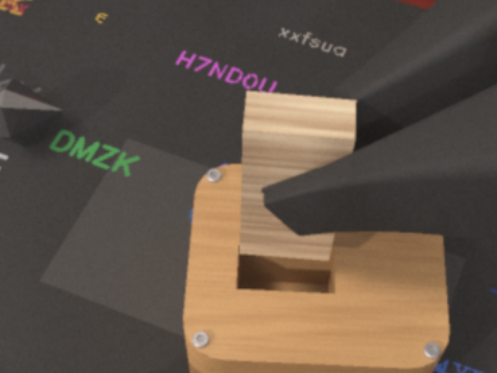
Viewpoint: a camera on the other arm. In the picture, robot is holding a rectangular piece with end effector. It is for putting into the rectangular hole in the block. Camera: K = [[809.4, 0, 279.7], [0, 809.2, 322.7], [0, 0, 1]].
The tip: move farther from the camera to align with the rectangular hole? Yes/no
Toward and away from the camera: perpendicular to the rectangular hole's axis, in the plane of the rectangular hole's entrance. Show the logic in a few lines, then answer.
Tip at x=285, y=239, rectangular hole at x=286, y=269
Gap along the axis ≈ 7.7 mm
Pushed straight in, it lands at x=283, y=253
Its miss has a component of 15.1 px farther from the camera
Scale that way ≈ 2.91 px/mm
Offset = 15.1 / 2.91 = 5.2 mm
So: No
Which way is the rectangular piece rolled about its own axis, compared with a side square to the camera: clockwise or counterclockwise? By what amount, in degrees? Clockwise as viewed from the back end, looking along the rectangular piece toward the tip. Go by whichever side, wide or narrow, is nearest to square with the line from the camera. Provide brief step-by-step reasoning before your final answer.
Across its tip, its midline runs from x=241, y=236 to x=329, y=243
Square to the camera, that would run from x=241, y=234 to x=329, y=245
So it's rolled about 3° counterclockwise
So: Counterclockwise, 3°
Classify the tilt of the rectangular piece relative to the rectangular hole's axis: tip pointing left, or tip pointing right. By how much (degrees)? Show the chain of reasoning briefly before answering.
Tip at x=285, y=239
50 mm back along its center line: x=299, y=124
If it were straight, that would be at x=296, y=125
The difference has a component of 3.0 px right
At about 4.27 px/mm, that's 3.0 / 4.27 = 0.7 mm
Its back end leans asin(0.7 / 50) = 1° that way, so its tip points left
So: Left, 1°
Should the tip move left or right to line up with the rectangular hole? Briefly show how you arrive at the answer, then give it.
Tip at x=285, y=239, rectangular hole at x=286, y=269
Gap along the axis ≈ 7.7 mm
Pushed straight in, it lands at x=283, y=253
Its miss has a component of 4.0 px left
Scale that way ≈ 3.38 px/mm
Offset = 4.0 / 3.38 = 1.2 mm
So: Right
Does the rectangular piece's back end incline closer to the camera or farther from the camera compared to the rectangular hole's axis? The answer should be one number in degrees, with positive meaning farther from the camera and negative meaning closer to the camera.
1
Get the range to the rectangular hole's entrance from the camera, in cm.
23.9 cm
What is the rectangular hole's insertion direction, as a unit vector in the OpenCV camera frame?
[-0.04, 0.44, 0.89]
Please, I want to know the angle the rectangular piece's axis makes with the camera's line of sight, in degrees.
33°
